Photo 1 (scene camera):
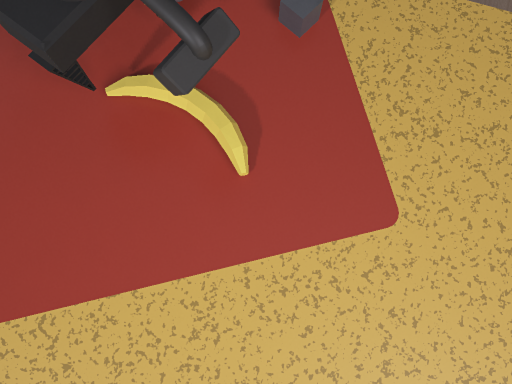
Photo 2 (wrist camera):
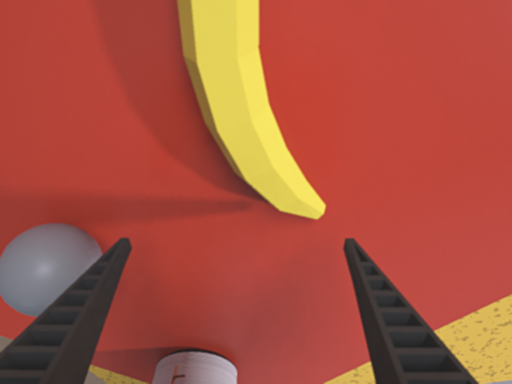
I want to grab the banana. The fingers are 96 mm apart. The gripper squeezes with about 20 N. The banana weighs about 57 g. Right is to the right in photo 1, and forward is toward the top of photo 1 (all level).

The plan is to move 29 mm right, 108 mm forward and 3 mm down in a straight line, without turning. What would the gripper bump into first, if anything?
The ball
